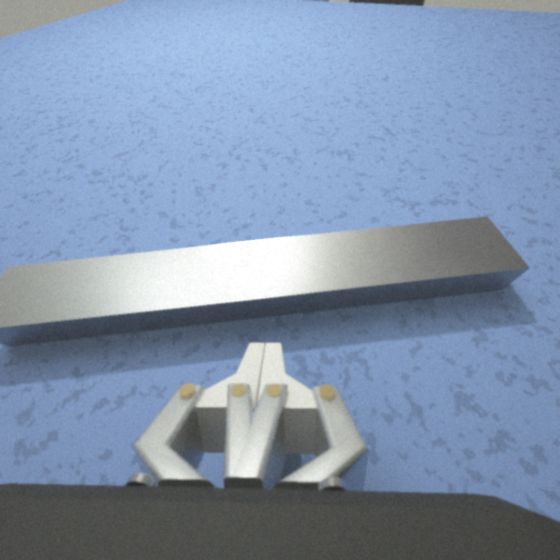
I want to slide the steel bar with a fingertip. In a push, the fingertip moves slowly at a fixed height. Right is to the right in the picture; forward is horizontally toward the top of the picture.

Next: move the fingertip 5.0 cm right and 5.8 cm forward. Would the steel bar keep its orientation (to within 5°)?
No.

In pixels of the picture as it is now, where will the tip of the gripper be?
(365, 250)

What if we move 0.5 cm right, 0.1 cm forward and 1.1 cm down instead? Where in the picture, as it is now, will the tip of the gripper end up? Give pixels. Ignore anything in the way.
(279, 366)

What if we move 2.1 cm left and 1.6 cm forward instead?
(220, 326)
